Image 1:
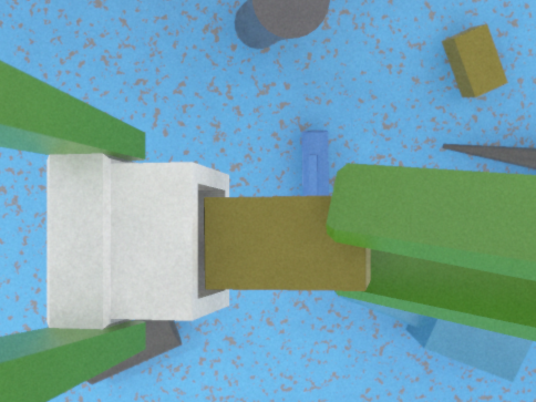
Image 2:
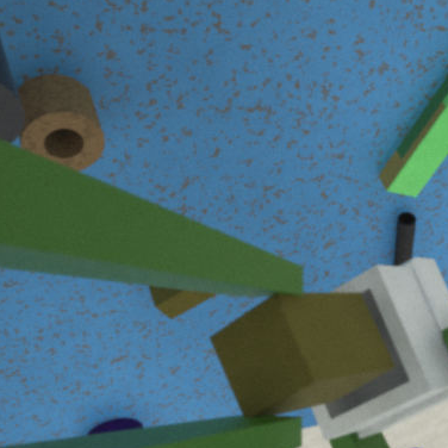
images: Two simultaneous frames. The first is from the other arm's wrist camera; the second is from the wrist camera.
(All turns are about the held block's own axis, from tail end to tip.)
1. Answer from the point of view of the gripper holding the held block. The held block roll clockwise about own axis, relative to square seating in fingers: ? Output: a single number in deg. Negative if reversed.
-27

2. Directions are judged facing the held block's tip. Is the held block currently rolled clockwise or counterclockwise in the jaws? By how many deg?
27° clockwise

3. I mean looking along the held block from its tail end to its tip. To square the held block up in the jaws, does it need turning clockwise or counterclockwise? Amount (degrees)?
27° clockwise
